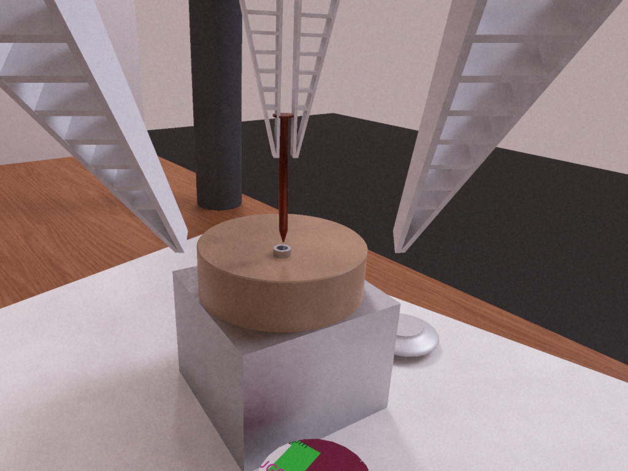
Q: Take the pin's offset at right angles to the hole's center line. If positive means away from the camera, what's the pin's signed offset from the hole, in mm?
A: -5.8 mm
